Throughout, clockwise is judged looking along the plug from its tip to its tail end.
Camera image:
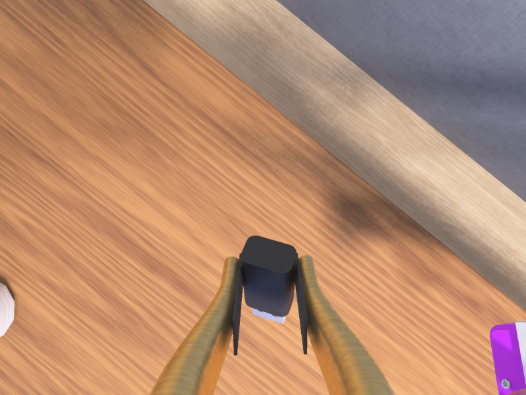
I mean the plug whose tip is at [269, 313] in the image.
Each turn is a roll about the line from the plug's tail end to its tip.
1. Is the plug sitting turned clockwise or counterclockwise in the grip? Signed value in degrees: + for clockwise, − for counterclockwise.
-20
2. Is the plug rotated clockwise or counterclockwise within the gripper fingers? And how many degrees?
20° counterclockwise
